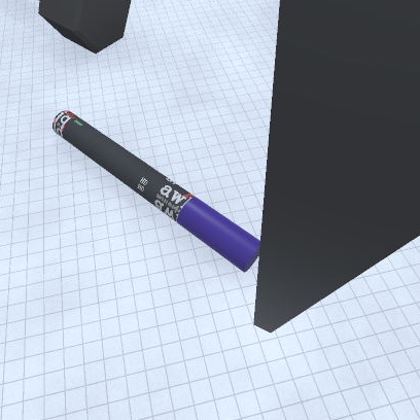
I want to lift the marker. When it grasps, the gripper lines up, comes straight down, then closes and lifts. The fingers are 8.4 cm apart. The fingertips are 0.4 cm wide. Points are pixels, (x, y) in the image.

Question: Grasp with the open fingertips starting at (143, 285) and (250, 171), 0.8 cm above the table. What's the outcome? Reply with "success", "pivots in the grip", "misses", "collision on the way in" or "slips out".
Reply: success
